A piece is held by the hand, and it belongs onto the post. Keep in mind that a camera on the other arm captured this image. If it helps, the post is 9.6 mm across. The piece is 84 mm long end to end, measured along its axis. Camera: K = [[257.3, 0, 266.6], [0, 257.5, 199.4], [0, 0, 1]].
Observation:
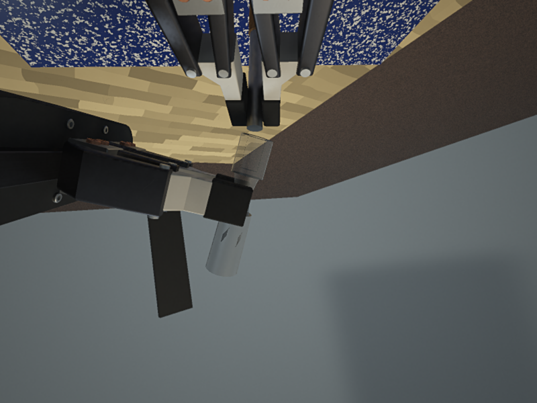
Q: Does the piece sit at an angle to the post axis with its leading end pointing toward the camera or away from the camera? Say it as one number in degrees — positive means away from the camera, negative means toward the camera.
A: -17

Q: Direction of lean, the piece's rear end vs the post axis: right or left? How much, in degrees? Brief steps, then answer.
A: Leading end at [257, 137]
50 mm back along its center line: [235, 218]
If it were straight, that would be at [254, 223]
The difference has a component of 20.5 px left
At about 1.72 px/mm, that's 20.5 / 1.72 = 11.9 mm
Its rear end leans asin(11.9 / 50) = 14° that way, so its leading end points right
Final answer: Left, 14°

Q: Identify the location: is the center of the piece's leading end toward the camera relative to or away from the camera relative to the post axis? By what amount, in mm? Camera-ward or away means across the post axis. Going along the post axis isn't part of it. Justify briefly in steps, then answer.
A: Leading end at [257, 137], post at [254, 128]
Gap along the axis ≈ 6.2 mm
Pushed straight on, it lands at [257, 127]
Its miss has a component of 1.5 px toward the camera
Scale that way ≈ 0.7 px/mm
Offset = 1.5 / 0.7 = 2.1 mm
Final answer: Toward, 2.1 mm
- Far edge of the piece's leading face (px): [258, 138]
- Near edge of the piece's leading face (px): [256, 135]
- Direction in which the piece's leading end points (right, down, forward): [0.27, -0.95, -0.14]
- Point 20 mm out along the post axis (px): [253, 161]
